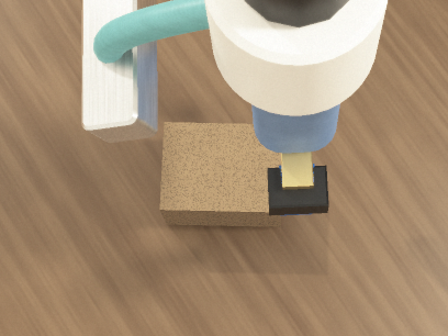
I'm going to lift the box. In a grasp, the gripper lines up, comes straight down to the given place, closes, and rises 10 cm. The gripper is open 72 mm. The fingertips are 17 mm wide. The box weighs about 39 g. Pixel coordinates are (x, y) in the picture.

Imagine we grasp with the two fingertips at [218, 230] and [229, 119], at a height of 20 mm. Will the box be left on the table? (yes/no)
no
